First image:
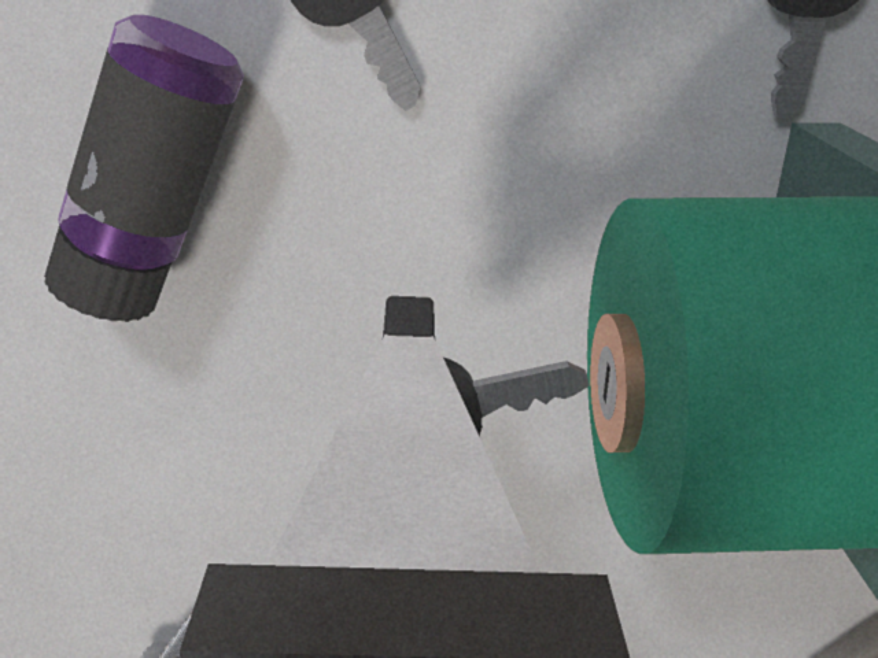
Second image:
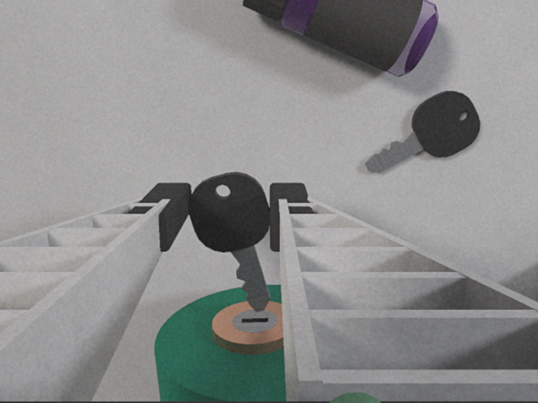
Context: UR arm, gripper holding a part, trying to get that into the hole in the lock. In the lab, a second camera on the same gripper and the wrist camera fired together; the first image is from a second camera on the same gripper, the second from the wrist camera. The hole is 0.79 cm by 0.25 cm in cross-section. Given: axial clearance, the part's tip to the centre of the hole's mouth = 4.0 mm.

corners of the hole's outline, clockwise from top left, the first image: (607, 361), (610, 367), (606, 404), (603, 397)
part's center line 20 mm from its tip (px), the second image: (241, 248)
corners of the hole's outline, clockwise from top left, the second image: (241, 318), (268, 318), (268, 322), (241, 323)
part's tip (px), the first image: (587, 377)
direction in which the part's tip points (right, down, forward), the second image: [0.27, 0.93, 0.26]
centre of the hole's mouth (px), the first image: (606, 383)
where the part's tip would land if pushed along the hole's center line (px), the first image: (609, 377)
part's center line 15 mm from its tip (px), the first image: (506, 394)
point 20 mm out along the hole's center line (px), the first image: (499, 384)
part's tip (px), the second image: (260, 309)
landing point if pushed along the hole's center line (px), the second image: (260, 322)
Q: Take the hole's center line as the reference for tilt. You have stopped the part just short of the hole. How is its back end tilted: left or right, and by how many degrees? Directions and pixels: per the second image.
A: Left, 13°
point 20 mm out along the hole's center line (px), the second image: (251, 258)
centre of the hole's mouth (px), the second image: (254, 320)
